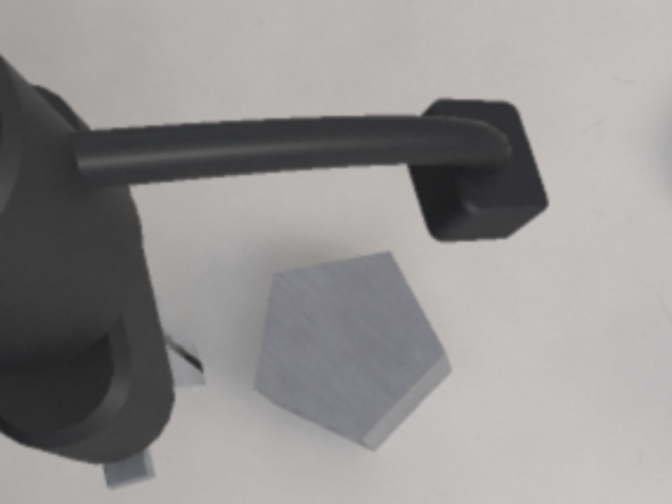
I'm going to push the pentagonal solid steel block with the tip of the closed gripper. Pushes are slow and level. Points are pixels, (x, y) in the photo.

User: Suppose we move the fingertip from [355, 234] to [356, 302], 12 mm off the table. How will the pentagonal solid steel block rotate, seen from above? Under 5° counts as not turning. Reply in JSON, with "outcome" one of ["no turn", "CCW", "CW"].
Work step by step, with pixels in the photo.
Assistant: In the photo, it goes mostly down.
The center of mass is at [352, 350].
The push's line passes through the center of mass.
Pushing down, through the center of mass, slides it with almost no turn.
Answer: {"outcome": "no turn"}
